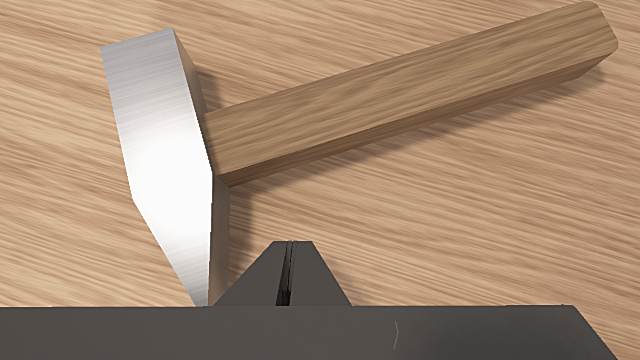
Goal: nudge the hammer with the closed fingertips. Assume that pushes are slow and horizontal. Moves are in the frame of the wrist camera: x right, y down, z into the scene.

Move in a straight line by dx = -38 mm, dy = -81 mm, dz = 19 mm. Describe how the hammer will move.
It slides, and turns counterclockwise by about 35° (seen from above).
